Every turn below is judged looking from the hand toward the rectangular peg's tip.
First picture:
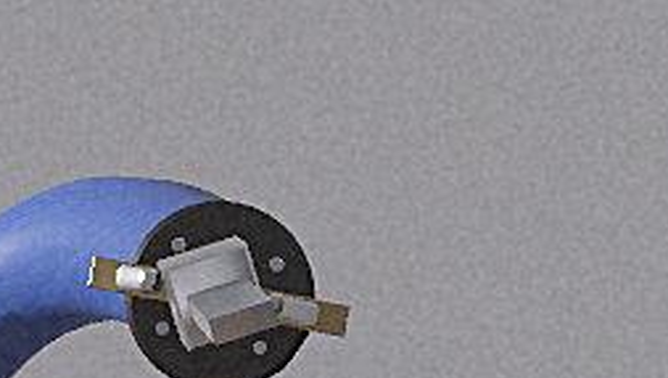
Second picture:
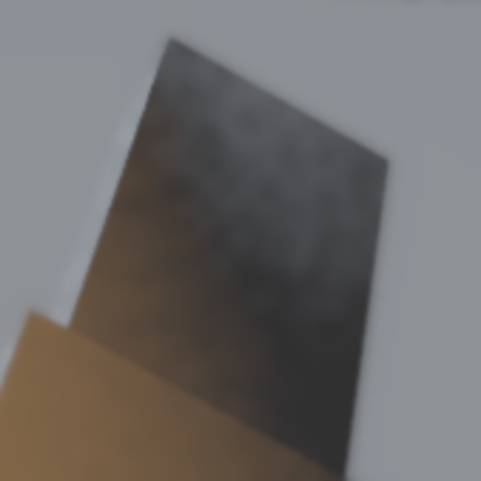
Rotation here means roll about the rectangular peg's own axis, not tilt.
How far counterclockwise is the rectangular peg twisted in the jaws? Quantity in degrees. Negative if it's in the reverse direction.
-28
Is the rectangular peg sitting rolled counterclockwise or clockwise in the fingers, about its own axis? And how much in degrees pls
clockwise, 28°
